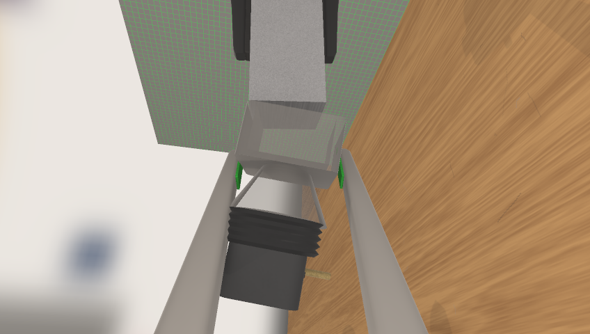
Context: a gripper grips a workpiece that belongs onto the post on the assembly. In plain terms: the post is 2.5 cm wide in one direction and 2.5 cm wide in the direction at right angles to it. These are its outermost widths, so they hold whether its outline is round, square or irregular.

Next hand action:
Swing the workpiece's rear end 11° to the right, pivoting on its leading end. Roll it 4° clockwise, as seen from its rear end. Shift the workpiece 0.0037 m to the left. Then slide it straight on.
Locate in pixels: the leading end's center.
[296, 125]
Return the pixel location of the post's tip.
[285, 116]
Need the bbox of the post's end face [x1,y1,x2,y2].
[248, 100, 326, 129]
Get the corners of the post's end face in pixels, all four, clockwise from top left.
[248, 100], [326, 102], [315, 129], [251, 128]
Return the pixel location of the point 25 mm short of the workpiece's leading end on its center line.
[282, 194]
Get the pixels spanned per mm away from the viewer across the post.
1.1
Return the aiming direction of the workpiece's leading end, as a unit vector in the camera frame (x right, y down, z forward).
[0.18, -0.95, 0.24]
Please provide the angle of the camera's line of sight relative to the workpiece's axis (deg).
70
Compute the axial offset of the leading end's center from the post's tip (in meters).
0.0036
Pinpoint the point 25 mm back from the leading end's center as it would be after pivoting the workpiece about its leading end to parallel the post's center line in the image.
[297, 195]
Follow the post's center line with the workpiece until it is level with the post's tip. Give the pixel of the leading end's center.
[296, 115]
